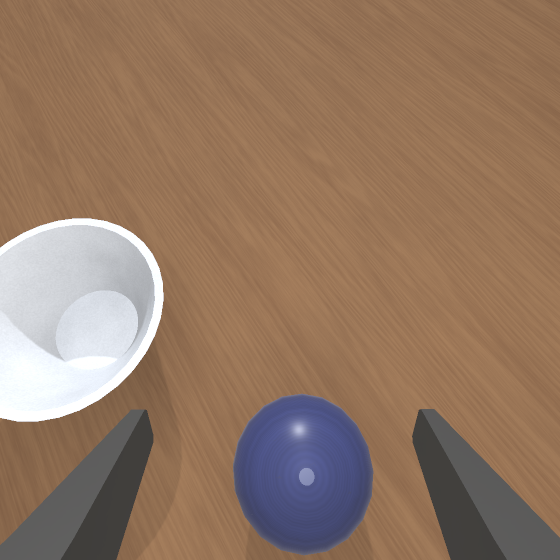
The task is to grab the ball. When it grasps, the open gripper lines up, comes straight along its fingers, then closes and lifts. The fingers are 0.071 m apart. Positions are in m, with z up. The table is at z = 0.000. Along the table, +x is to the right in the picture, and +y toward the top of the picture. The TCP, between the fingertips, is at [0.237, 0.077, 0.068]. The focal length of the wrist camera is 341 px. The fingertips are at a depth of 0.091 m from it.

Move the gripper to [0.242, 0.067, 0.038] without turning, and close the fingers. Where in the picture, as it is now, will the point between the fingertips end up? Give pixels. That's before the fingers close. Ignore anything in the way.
[298, 455]

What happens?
It's held firmly, and lifts cleanly.

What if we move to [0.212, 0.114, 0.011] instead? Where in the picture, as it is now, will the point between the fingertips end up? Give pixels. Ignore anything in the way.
[228, 336]

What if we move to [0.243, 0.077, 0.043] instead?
[302, 423]

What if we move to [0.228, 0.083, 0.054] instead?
[253, 401]
